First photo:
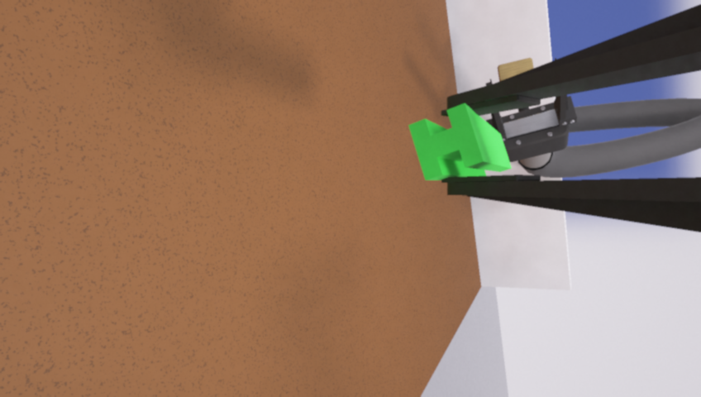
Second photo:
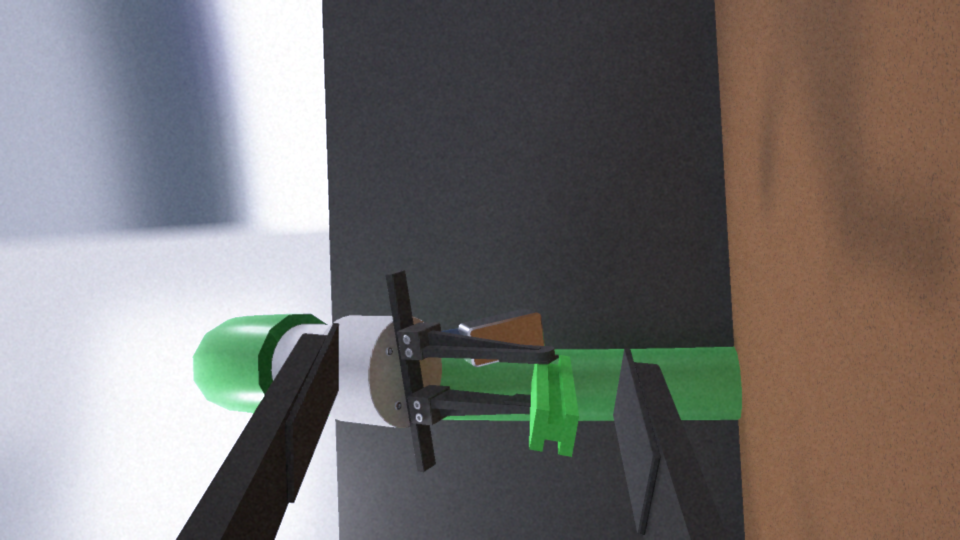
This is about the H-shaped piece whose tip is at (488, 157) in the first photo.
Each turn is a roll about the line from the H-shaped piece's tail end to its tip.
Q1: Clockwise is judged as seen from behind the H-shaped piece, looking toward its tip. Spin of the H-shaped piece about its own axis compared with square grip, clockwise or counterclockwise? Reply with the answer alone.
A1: counterclockwise
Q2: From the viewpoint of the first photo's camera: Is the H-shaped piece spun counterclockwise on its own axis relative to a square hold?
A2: yes
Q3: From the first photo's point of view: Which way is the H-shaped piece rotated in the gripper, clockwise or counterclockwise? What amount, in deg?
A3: counterclockwise, 17 degrees
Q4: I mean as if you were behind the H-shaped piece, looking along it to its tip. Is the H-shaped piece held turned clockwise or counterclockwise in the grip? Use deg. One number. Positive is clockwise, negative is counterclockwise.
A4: -17
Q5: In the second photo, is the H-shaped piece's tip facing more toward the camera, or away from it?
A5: toward
